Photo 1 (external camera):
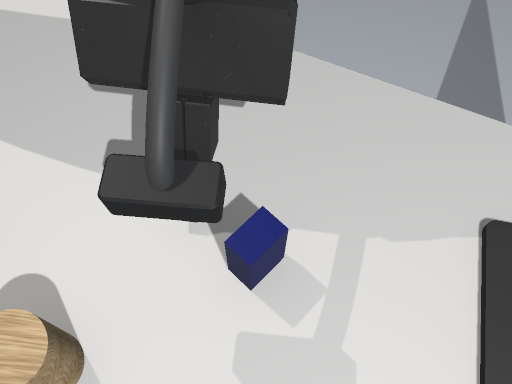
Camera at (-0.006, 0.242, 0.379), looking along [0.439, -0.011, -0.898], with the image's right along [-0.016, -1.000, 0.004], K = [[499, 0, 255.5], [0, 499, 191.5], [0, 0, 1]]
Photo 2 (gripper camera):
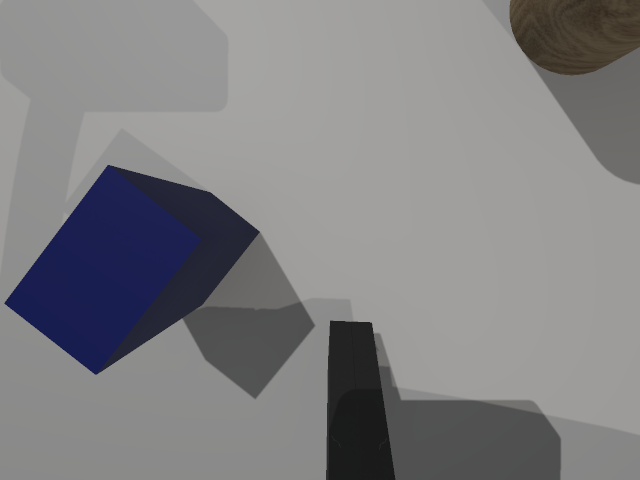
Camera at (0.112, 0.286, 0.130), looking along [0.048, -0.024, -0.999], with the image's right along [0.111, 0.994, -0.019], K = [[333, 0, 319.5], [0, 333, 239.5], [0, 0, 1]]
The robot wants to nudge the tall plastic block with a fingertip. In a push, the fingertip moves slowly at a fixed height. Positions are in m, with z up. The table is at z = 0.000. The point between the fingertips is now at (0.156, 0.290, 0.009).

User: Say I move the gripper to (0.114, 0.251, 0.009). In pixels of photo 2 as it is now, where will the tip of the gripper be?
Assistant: (230, 239)

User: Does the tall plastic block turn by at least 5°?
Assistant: Yes.
